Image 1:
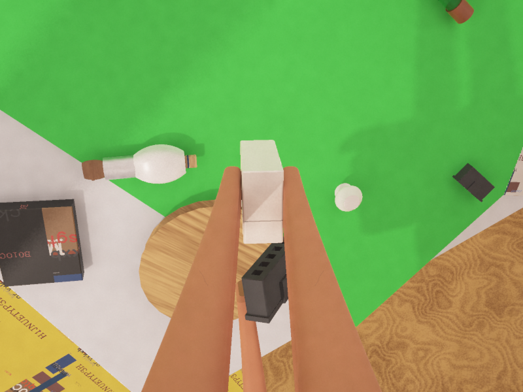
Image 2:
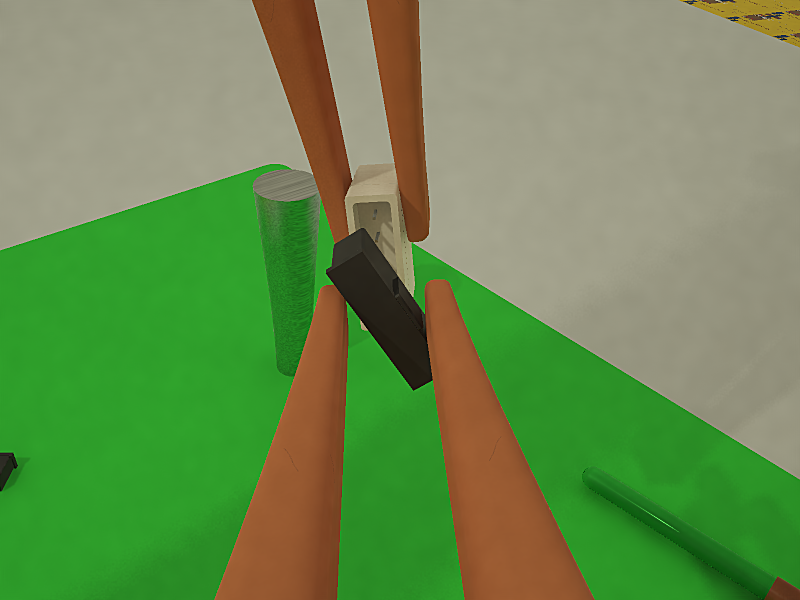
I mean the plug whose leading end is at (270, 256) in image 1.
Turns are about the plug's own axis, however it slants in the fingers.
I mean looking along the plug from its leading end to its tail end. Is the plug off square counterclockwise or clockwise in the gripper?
Clockwise
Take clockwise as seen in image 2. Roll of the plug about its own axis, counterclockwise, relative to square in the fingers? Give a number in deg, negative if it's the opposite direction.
+30
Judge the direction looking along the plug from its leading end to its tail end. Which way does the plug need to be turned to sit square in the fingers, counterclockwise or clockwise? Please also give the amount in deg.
30° counterclockwise
